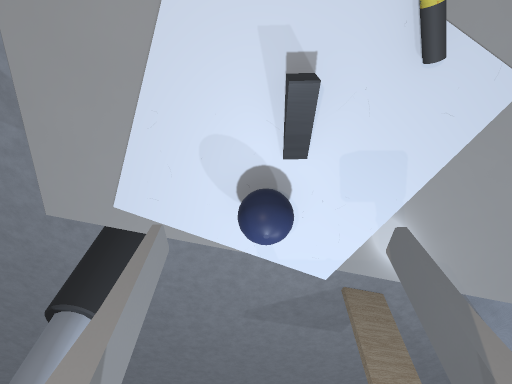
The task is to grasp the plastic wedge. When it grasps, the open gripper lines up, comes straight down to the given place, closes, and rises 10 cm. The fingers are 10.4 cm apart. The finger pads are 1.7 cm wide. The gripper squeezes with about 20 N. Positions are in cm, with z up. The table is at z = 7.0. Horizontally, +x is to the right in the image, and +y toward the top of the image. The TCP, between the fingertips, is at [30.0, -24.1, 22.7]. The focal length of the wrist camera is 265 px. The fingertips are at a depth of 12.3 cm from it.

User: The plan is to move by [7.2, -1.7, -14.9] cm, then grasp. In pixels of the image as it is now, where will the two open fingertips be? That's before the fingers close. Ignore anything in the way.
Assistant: [289, 139] and [397, 140]

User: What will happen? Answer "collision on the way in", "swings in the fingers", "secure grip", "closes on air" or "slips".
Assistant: collision on the way in
